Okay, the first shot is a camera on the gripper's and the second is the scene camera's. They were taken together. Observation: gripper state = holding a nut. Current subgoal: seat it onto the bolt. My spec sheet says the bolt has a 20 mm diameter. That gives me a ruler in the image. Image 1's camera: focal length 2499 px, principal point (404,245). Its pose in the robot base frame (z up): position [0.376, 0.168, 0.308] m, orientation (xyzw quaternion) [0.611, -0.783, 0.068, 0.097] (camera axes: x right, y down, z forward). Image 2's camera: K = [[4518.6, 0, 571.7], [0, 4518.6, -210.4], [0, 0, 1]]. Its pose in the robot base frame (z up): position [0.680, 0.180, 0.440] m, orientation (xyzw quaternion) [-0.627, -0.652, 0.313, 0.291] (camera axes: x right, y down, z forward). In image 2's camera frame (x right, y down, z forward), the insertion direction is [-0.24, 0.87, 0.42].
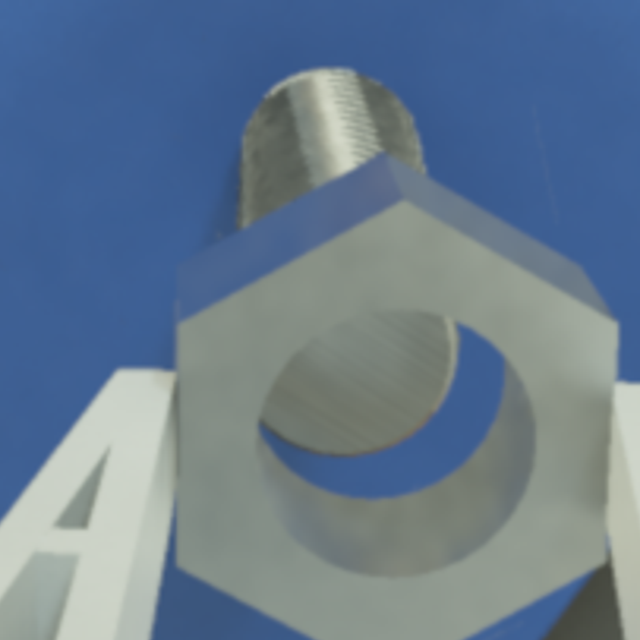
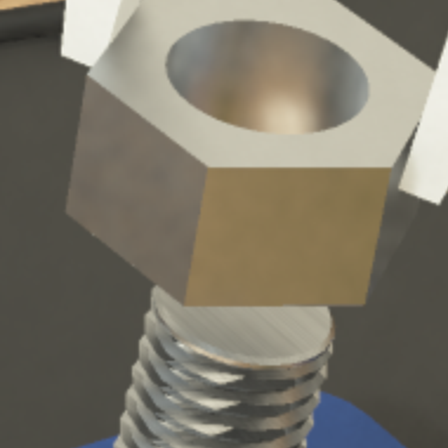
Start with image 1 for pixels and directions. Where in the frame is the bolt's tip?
(344,354)
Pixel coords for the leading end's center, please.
(376,376)
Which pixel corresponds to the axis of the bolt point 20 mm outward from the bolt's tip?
(349,443)
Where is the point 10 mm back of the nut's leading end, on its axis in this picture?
(388,415)
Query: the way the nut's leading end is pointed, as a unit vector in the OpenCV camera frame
[-0.10, -0.25, 0.96]
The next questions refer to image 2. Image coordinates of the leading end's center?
(242,214)
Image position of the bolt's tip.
(246,306)
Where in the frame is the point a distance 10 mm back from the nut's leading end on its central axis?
(257,133)
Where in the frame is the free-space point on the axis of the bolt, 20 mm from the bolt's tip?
(288,145)
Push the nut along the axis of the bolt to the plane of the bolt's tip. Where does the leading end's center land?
(218,310)
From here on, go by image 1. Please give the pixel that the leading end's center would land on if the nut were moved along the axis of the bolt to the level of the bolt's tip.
(371,327)
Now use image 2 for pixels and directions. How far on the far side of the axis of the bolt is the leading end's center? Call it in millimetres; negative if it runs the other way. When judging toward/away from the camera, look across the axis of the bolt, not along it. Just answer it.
-2
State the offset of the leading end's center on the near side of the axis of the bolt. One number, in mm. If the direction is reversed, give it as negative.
2
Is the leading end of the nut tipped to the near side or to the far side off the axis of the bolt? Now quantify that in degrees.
2.7° to the far side
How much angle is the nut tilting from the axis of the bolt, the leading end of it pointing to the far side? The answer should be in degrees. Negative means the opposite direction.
2.7
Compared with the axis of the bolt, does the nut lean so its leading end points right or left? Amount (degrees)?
3.5° right
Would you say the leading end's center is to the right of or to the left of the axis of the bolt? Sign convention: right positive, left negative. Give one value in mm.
-3
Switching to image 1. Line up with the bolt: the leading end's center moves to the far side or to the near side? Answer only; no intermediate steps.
Far side
